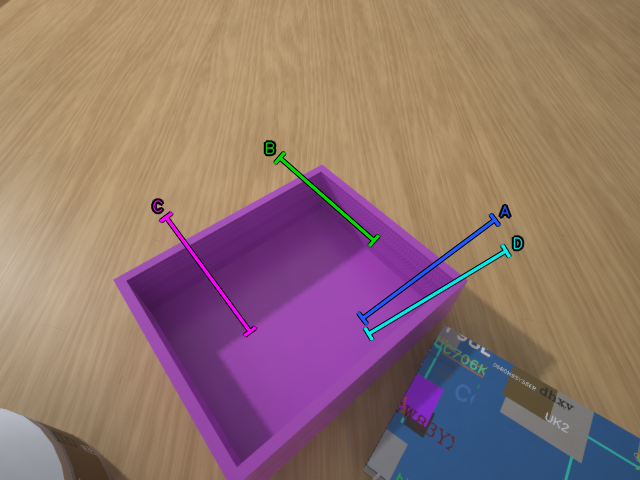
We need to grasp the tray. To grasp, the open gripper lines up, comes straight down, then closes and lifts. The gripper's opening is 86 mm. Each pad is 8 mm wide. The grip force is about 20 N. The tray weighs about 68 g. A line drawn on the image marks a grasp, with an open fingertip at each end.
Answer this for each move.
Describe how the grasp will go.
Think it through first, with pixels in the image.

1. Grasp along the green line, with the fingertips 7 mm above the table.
Open fingertips: (279, 157) and (374, 240)
Way in: a finger hits the tray at (387, 217).
Answer: A finger hits the tray on the way in.
